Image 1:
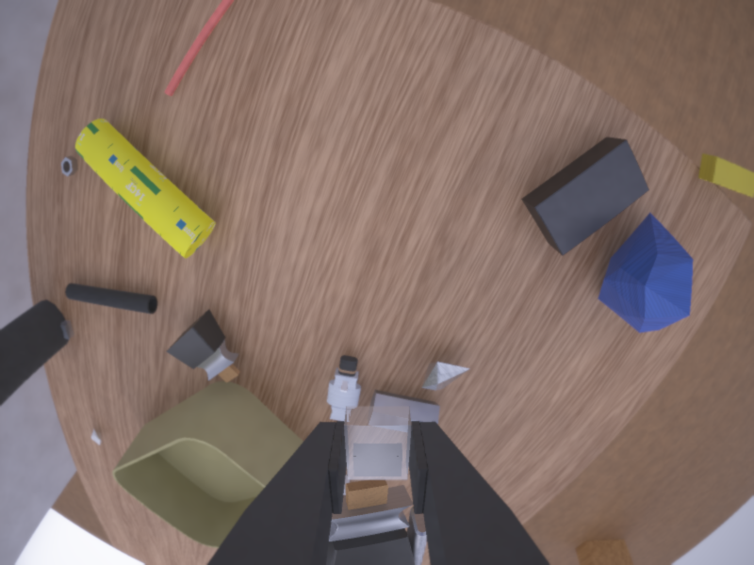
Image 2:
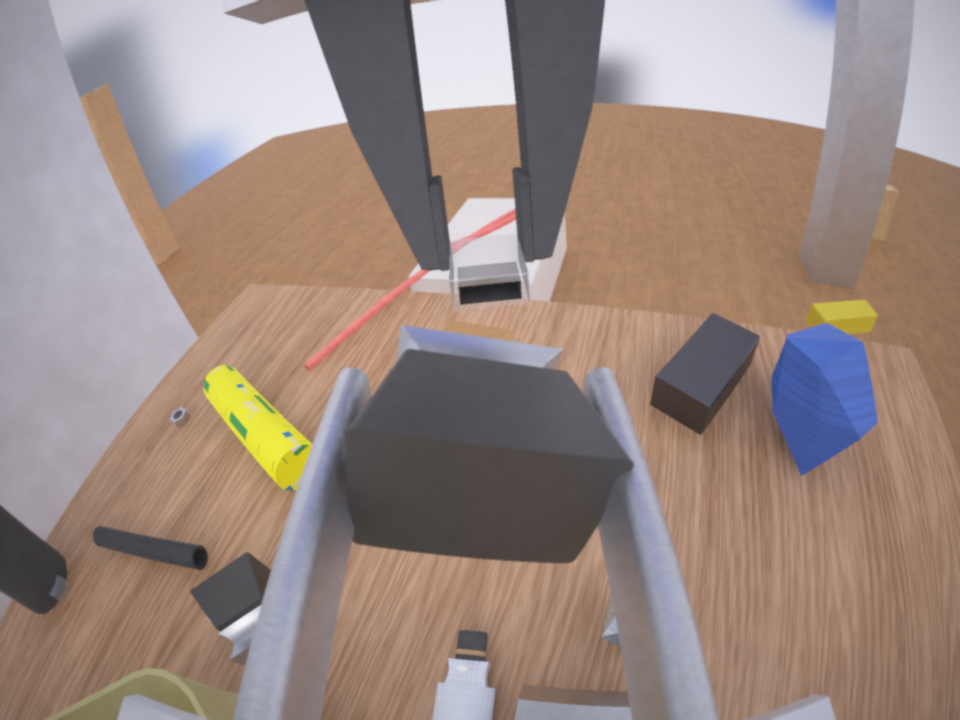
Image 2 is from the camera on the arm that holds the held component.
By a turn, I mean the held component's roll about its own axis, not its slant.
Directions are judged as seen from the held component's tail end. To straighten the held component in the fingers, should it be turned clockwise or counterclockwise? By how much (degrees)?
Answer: Counterclockwise, 10 degrees
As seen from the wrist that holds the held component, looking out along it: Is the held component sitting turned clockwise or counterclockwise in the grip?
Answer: Clockwise
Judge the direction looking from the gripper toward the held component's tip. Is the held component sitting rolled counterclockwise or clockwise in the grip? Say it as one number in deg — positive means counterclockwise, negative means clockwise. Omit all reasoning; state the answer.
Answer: -10
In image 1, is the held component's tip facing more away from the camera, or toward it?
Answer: Toward
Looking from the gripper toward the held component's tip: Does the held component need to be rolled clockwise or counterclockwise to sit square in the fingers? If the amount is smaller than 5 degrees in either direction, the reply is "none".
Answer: Counterclockwise
